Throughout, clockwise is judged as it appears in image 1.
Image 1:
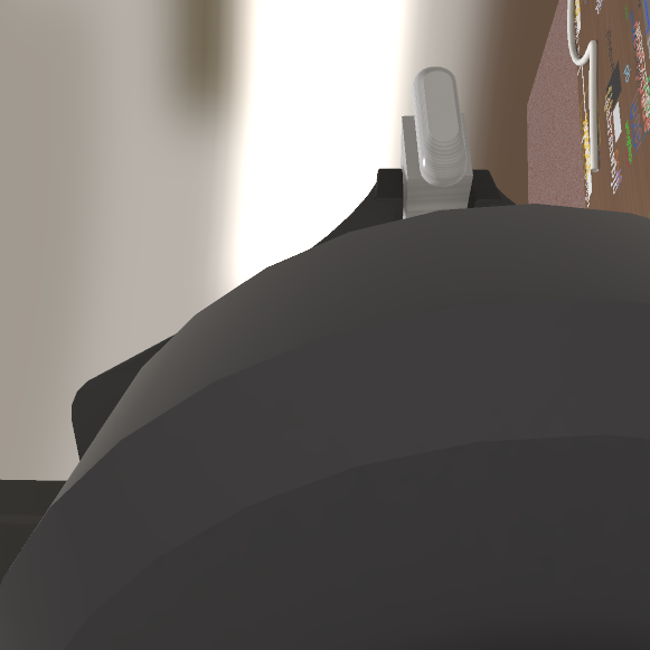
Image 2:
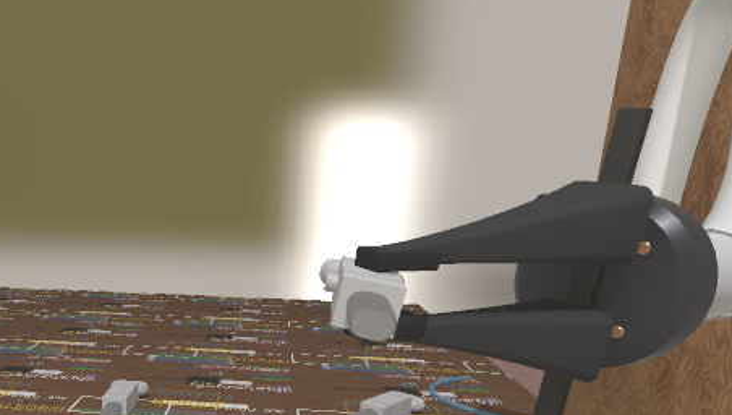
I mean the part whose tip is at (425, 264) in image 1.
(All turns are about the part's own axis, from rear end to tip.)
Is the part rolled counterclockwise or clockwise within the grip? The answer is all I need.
Counterclockwise
